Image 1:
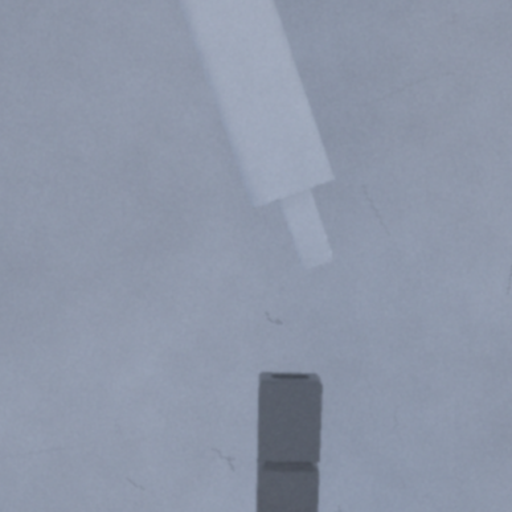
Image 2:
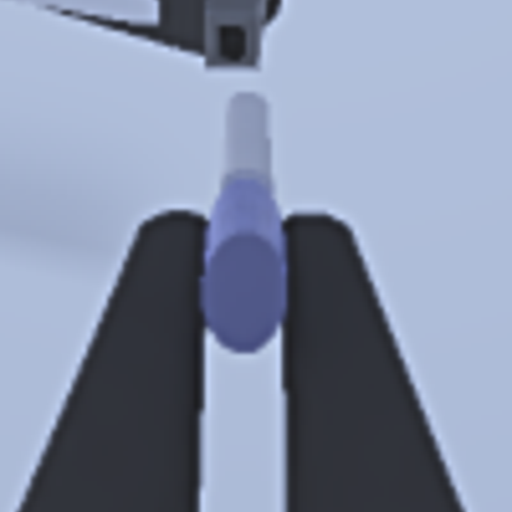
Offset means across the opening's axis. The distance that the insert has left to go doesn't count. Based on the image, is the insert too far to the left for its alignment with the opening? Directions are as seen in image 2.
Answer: No

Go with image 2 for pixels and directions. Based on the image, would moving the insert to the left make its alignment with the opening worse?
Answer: No

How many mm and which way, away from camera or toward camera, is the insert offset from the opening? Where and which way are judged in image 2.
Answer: 3 mm away from the camera.

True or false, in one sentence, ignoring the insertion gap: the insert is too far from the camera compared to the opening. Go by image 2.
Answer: True, it is too far from the camera.

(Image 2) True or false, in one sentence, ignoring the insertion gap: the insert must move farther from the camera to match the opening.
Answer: False, it must not move farther from the camera.

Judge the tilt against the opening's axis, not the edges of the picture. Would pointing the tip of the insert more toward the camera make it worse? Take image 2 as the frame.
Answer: No

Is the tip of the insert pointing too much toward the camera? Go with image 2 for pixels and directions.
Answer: No

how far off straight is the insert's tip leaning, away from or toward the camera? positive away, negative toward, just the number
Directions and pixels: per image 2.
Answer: +22°
